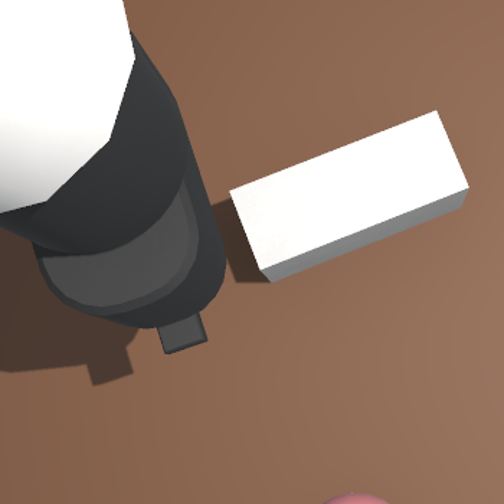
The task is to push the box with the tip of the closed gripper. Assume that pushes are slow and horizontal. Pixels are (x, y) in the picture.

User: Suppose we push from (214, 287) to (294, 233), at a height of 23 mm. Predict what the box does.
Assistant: It slides along with almost no turn.

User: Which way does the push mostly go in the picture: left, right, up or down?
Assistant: right
